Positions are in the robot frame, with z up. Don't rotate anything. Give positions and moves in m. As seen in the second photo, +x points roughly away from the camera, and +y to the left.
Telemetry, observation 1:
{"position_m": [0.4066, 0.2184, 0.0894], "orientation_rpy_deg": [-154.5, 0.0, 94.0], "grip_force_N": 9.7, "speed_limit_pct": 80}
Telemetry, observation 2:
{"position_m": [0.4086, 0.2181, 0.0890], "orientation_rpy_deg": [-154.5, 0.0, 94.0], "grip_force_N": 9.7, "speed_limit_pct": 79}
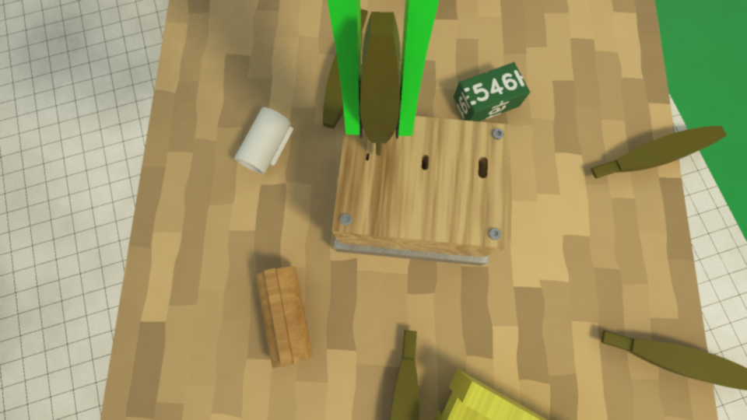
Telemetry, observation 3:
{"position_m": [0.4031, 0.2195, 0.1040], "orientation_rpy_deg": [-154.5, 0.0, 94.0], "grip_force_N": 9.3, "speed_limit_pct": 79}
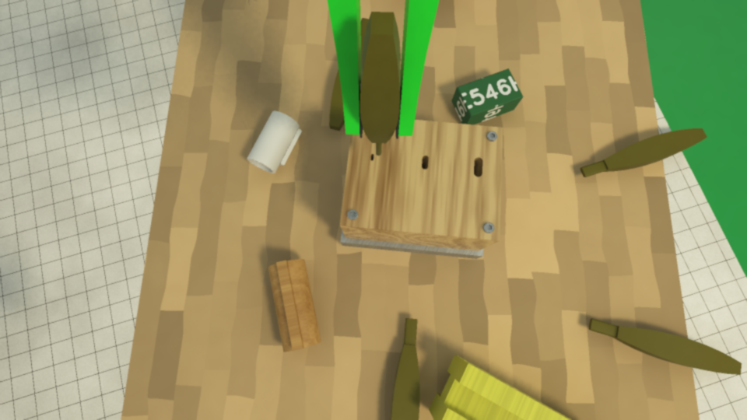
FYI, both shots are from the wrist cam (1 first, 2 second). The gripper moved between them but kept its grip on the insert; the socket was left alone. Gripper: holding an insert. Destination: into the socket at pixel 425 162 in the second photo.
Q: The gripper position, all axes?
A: [0.4031, 0.2195, 0.1040]

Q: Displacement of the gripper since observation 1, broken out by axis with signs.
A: [-0.0035, 0.0011, 0.0146]

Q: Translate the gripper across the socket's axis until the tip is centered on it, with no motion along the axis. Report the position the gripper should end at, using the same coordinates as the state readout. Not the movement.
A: [0.4066, 0.1971, 0.1040]

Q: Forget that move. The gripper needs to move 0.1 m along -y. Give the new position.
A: [0.4031, 0.1195, 0.1040]
